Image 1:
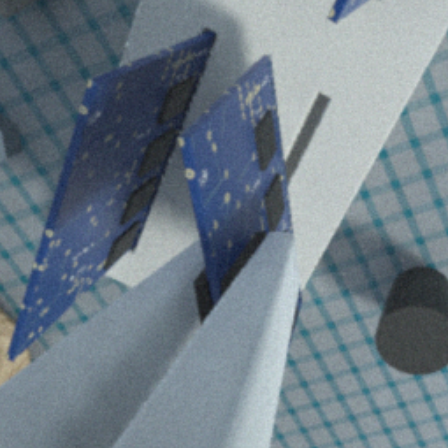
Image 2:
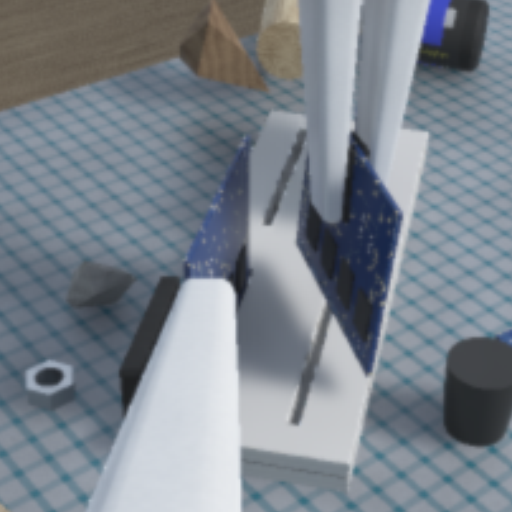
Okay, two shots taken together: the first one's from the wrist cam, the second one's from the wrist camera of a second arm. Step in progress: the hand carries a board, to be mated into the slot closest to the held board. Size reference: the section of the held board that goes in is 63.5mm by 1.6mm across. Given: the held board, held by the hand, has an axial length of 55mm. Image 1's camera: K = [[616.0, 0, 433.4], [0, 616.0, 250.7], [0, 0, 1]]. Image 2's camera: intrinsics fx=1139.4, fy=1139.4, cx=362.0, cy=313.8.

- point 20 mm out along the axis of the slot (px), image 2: [318, 294]
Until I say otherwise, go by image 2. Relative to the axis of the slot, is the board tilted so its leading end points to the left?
yes
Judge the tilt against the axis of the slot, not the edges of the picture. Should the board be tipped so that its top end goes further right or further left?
left
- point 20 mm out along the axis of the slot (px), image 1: [246, 239]
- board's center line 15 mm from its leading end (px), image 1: [272, 218]
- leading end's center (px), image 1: [285, 191]
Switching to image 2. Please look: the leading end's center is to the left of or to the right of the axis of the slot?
right
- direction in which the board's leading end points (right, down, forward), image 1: [-0.03, -0.48, 0.87]
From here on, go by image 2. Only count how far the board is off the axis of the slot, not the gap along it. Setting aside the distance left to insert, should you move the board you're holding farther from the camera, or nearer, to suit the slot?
Nearer
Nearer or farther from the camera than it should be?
farther
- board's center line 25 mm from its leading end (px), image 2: [341, 237]
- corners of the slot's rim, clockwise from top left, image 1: [317, 91], [329, 98], [230, 299], [220, 294]
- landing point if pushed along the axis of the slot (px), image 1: [293, 178]
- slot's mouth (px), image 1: [270, 204]
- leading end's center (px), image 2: [331, 306]
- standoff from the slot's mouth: 8 mm
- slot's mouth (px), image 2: [315, 347]
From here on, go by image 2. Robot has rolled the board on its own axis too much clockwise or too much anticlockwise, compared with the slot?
anticlockwise
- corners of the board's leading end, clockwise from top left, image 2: [296, 245], [301, 245], [370, 374], [364, 375]
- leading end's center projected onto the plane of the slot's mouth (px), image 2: [329, 328]
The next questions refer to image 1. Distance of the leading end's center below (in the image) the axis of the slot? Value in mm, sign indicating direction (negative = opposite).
-7
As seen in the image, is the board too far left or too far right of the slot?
Too far right
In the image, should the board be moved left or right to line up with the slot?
Left
